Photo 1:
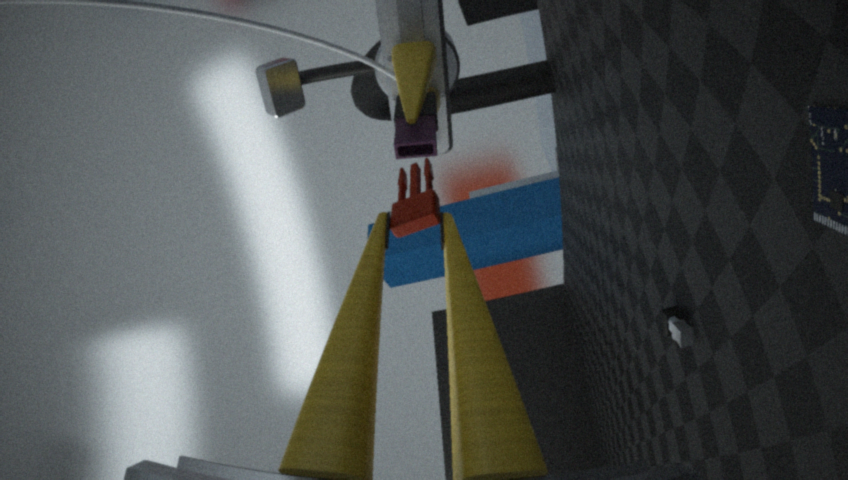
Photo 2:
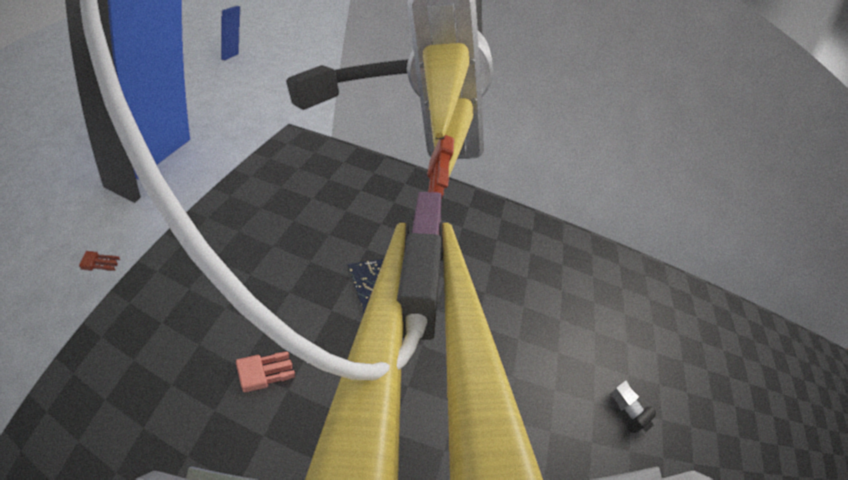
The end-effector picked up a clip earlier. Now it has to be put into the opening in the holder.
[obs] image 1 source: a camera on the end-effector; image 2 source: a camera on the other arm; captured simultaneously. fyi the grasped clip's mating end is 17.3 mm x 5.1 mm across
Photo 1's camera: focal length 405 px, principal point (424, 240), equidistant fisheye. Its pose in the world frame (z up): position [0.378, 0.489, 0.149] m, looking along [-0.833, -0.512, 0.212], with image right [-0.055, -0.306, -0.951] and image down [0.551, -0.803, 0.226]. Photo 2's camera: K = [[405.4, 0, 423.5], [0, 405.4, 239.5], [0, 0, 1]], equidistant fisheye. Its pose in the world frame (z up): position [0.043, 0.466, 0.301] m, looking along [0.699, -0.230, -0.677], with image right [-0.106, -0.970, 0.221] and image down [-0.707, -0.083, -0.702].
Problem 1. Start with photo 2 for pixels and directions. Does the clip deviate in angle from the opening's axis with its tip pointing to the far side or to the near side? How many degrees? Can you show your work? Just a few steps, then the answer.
Tip at (436, 196)
30 mm back along its center line: (440, 163)
If it were straight, that would be at (440, 163)
The difference has a component of 0.0 px to the far side
At about 1.58 px/mm, that's 0.0 / 1.58 = 0.0 mm
Its tail end leans asin(0.0 / 30) = 0° that way
Answer: 0°

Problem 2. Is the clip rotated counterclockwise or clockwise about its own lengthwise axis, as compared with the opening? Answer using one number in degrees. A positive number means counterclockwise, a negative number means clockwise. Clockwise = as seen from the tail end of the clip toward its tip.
20

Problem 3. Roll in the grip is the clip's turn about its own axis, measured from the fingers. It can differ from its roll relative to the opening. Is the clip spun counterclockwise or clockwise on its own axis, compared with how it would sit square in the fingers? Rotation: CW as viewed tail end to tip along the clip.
Counterclockwise
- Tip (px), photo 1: (415, 166)
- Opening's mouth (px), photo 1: (415, 150)
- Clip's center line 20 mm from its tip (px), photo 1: (415, 190)
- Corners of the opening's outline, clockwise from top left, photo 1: (397, 146), (433, 143), (434, 154), (398, 157)
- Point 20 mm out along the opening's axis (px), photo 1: (415, 171)
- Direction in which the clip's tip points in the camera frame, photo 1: [-0.01, -0.70, 0.72]
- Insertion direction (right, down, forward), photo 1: [-0.01, -0.70, 0.72]
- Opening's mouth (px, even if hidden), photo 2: (429, 211)
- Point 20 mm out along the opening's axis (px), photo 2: (432, 186)
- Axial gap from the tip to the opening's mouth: 11.5 mm
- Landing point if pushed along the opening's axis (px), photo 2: (435, 211)
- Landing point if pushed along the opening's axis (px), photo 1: (416, 154)

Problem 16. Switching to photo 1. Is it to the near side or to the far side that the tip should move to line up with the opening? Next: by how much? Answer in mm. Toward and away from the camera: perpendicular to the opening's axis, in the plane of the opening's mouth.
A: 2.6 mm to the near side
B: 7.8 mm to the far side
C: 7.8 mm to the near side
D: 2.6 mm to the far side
A
